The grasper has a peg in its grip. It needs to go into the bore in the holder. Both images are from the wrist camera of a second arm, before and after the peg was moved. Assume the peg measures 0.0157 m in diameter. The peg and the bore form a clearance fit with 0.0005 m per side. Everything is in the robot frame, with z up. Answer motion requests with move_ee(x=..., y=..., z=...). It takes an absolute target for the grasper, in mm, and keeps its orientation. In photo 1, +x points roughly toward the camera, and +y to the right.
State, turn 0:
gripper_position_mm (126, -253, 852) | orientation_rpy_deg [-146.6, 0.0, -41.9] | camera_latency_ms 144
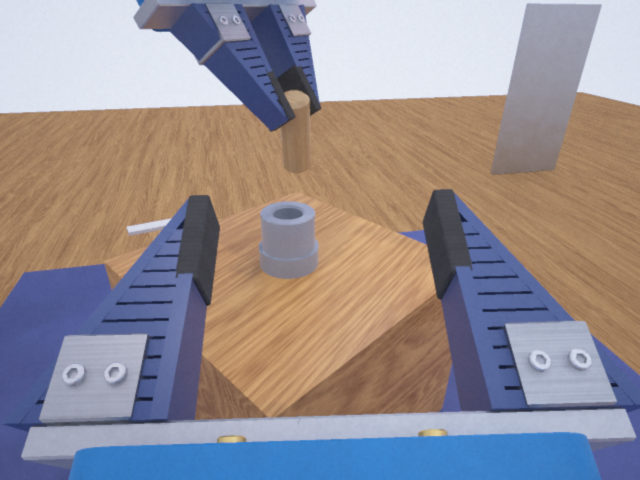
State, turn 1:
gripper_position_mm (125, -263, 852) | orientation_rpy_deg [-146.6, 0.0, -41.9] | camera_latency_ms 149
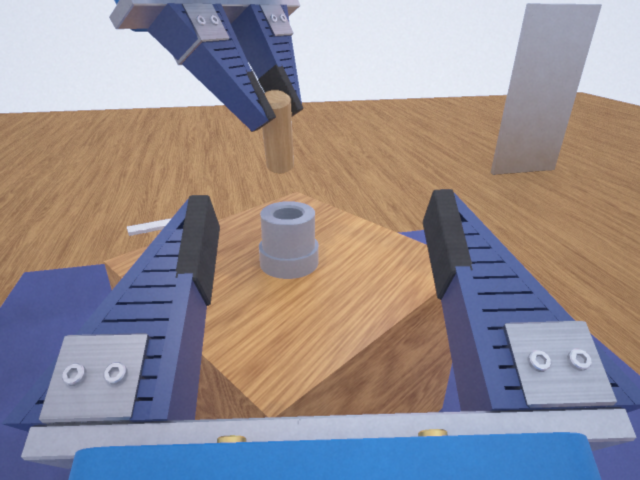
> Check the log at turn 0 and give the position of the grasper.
(126, -253, 852)

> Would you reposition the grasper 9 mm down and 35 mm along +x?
move_ee(x=160, y=-263, z=843)
